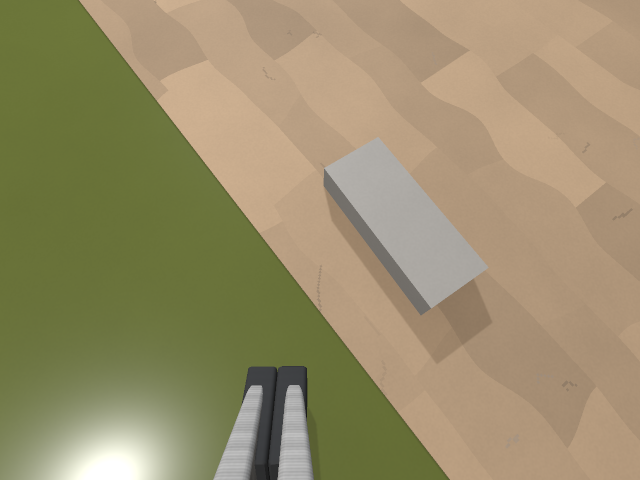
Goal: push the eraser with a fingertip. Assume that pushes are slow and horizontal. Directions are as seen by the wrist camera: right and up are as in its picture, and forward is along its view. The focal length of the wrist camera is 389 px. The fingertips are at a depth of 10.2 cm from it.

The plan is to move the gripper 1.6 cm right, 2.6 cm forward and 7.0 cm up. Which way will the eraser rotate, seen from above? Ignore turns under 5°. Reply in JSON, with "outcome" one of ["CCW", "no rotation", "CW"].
{"outcome": "CW"}

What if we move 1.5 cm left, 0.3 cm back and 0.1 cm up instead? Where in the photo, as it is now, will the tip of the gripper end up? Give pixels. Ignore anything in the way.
(217, 380)

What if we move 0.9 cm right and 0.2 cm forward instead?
(314, 376)
